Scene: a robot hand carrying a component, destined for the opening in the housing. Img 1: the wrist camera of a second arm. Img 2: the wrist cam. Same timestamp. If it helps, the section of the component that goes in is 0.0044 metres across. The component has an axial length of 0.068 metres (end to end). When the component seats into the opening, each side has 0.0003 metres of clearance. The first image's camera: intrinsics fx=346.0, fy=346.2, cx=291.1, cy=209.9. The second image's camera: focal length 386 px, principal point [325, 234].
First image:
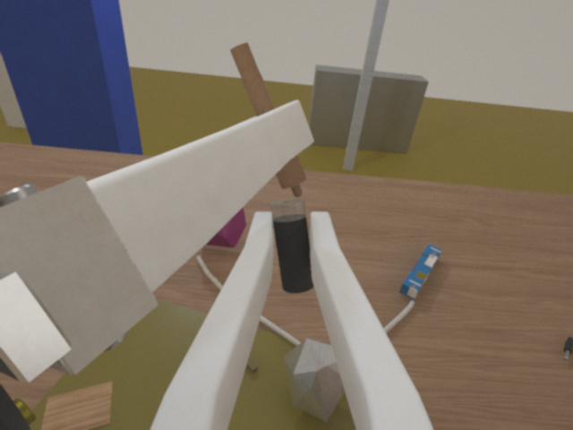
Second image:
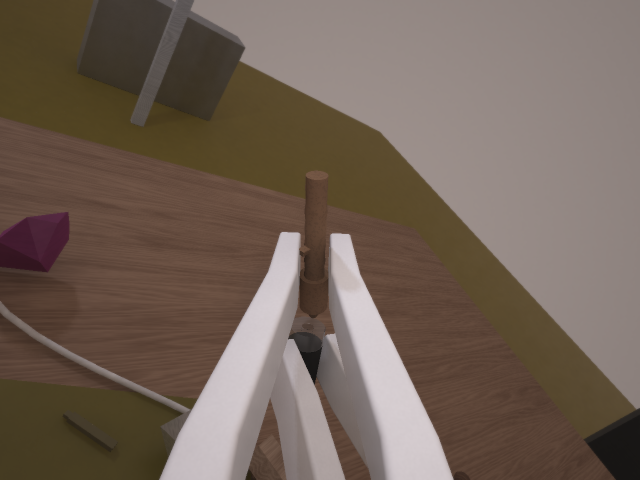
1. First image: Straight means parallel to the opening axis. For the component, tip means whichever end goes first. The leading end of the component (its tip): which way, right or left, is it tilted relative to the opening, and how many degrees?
Right, 14°
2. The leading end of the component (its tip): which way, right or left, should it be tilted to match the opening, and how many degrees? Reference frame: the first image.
Left, 14°
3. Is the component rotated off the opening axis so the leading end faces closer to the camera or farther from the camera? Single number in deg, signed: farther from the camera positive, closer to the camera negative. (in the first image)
+7
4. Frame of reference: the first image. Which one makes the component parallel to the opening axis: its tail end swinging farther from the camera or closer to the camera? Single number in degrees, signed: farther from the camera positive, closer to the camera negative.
+7
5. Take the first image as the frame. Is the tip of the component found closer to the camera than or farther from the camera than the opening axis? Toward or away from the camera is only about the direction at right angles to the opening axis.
farther
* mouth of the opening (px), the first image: [287, 201]
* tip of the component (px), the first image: [299, 195]
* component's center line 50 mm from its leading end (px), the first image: [256, 90]
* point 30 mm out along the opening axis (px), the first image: [278, 134]
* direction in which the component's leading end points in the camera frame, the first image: [0.37, 0.88, 0.29]
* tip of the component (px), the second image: [313, 315]
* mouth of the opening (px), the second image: [307, 326]
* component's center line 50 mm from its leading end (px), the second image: [315, 219]
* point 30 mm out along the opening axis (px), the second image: [319, 263]
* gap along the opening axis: 1.3 mm
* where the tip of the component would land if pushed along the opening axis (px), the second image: [312, 318]
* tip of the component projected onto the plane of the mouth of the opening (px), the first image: [299, 198]
